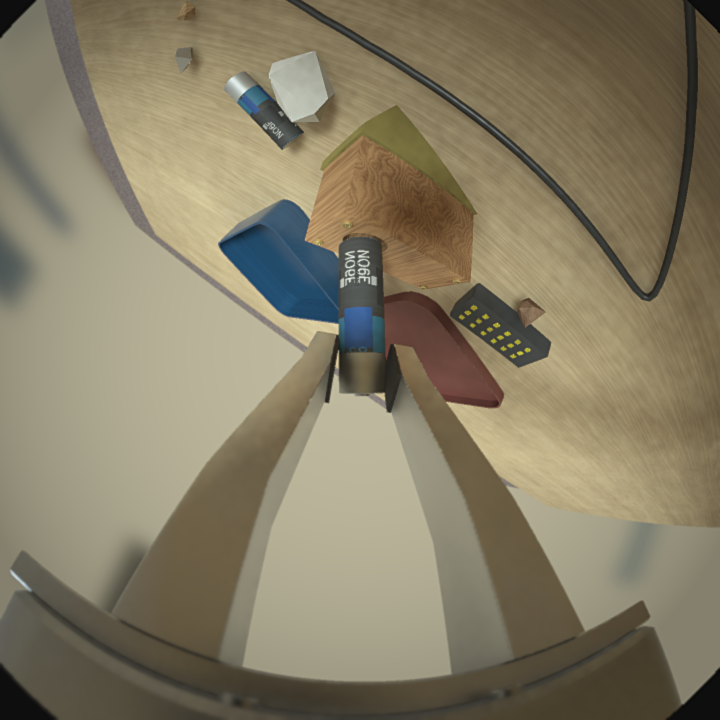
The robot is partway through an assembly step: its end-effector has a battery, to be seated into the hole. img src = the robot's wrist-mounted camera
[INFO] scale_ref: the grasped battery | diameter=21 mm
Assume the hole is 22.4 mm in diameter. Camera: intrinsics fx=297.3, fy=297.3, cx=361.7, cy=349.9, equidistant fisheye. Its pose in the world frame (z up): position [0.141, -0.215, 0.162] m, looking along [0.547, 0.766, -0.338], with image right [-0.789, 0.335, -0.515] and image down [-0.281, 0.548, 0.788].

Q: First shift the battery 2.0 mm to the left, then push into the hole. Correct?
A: Not yet. That move goes the wrong way. Tilt the battery's rear end 10° to the left and 3° further from the camera, pivoting on its tip. Shift the battery 2.0 mm to the right. Then slide it straight in.
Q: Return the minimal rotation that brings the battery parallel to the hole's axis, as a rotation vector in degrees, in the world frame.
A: [4, 9, -3]
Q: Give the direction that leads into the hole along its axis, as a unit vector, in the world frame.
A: [0.20, -0.42, -0.89]
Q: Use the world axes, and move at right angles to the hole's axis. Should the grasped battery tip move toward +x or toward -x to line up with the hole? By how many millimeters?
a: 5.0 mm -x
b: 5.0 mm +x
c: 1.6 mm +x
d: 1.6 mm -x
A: d
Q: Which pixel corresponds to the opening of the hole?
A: (364, 243)
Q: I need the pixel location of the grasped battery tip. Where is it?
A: (360, 246)
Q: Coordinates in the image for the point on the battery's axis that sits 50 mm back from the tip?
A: (361, 348)
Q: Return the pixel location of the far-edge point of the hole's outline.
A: (363, 252)
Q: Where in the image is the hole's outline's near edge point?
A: (366, 233)
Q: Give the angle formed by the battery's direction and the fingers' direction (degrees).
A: 59°
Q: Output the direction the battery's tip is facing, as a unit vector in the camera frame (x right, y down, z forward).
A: [-0.02, -0.99, 0.12]
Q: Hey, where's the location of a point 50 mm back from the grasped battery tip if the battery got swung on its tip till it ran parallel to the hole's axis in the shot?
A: (342, 347)
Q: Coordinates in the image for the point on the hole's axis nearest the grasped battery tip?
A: (364, 247)
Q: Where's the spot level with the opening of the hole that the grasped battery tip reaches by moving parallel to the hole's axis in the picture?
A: (360, 243)
